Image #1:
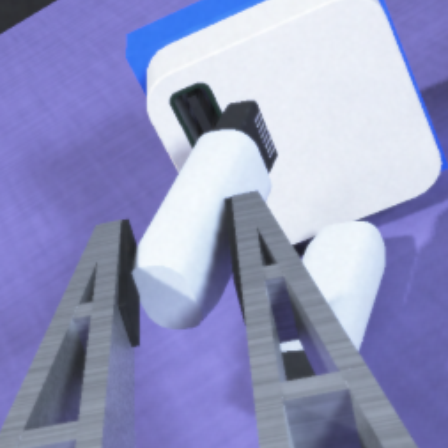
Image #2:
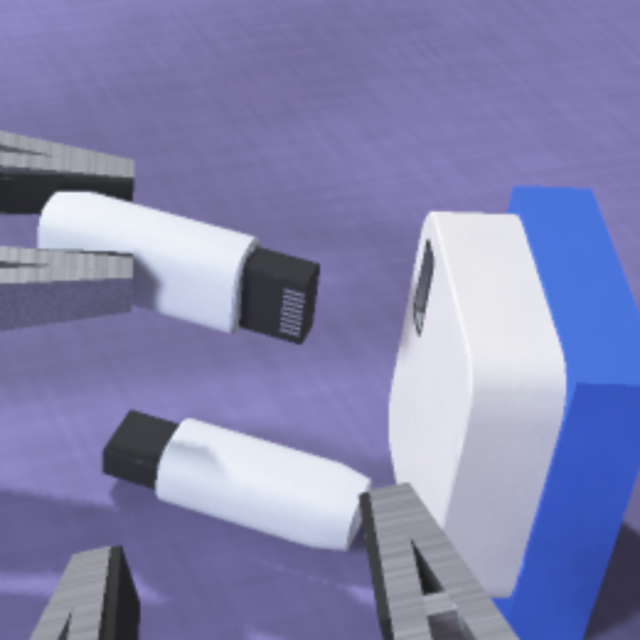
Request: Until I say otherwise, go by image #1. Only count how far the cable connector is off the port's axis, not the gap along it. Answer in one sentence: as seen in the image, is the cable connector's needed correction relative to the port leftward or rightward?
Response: Its needed correction is leftward.
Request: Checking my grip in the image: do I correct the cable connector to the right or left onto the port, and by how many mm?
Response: Left, 10 mm
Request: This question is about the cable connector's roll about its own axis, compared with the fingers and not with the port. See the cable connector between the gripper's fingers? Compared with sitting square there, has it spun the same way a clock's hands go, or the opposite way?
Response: It has spun the opposite way to a clock's hands, by 9°.
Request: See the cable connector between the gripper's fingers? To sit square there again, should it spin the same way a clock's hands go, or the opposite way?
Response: It should spin the same way as a clock's hands, by 9°.
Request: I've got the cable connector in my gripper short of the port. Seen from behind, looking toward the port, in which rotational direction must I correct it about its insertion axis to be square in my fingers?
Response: Clockwise
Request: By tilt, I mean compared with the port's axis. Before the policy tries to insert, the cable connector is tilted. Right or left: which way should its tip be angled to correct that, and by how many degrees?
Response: Left, 22 degrees
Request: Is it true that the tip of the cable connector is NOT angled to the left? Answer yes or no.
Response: yes
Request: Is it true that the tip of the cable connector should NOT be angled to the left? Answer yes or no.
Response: no
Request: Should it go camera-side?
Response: No.
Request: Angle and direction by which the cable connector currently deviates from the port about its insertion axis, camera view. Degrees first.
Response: 3° clockwise
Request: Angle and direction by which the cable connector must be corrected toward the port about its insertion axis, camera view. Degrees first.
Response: 3° counterclockwise
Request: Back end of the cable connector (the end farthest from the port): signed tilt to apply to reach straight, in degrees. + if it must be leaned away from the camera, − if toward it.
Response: -7°
